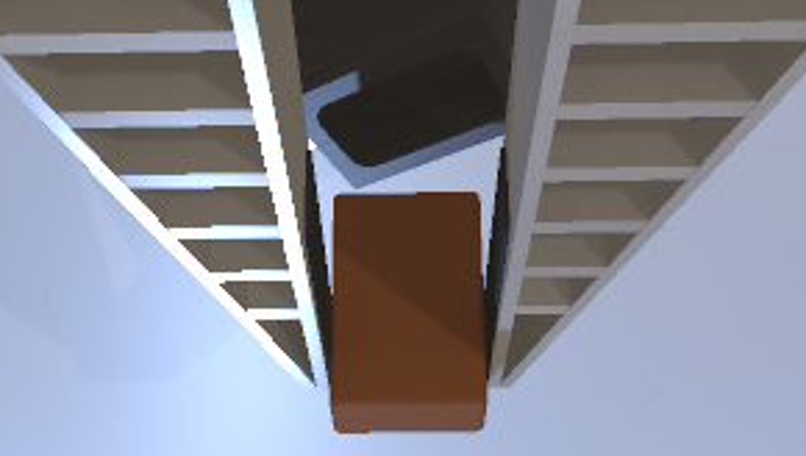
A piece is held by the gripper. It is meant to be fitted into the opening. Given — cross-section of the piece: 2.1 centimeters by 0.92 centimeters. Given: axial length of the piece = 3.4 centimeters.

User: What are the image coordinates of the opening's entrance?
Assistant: (410, 113)
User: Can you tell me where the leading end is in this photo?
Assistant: (406, 211)
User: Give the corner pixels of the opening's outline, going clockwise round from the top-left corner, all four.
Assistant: (307, 112), (470, 42), (515, 113), (361, 172)
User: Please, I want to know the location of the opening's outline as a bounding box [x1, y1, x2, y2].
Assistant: [307, 42, 515, 172]
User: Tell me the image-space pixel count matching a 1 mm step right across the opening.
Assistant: 7.2
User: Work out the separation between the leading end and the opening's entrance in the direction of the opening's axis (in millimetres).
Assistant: 8
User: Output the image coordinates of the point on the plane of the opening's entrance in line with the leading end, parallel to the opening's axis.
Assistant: (409, 165)
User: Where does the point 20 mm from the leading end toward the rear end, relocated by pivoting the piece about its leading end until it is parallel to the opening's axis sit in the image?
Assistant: (399, 332)
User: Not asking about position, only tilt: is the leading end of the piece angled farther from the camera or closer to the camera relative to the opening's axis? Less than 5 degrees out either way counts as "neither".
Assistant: neither
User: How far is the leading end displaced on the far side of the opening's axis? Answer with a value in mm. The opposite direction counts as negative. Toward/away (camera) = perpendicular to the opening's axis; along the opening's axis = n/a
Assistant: 11
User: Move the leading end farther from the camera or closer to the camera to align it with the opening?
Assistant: closer
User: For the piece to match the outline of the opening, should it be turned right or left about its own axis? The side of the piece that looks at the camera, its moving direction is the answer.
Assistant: left
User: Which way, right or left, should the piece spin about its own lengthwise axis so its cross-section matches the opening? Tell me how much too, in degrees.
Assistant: 30.1 degrees left
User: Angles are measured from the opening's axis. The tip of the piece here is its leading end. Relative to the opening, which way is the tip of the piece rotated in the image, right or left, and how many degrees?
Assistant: Left, 3.4 degrees
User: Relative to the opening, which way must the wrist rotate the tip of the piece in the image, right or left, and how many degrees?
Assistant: Right, 3.4 degrees
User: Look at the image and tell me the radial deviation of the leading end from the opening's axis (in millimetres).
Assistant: 11
